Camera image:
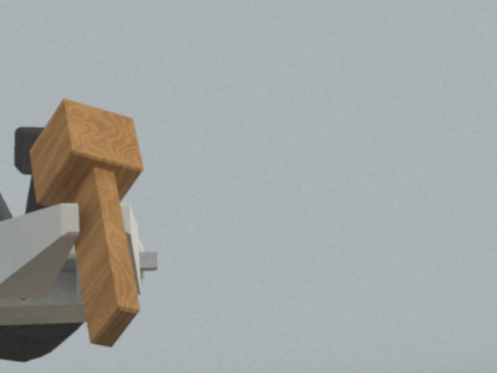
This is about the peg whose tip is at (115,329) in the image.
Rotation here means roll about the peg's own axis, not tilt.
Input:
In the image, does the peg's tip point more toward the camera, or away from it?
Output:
Toward
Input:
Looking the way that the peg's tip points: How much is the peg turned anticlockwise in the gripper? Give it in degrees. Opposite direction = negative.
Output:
+19
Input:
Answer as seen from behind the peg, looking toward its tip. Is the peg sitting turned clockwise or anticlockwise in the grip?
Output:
Anticlockwise
